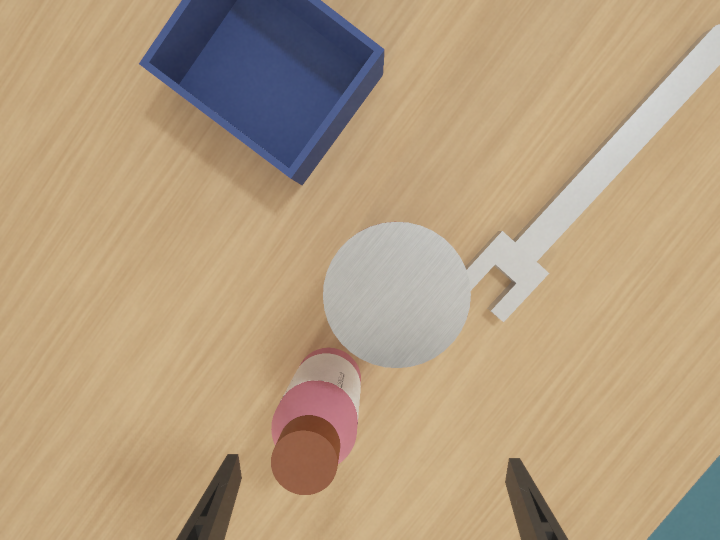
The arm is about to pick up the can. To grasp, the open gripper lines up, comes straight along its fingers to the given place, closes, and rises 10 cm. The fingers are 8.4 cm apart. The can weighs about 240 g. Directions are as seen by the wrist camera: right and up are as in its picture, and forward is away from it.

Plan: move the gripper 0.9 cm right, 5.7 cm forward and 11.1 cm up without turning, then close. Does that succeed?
No
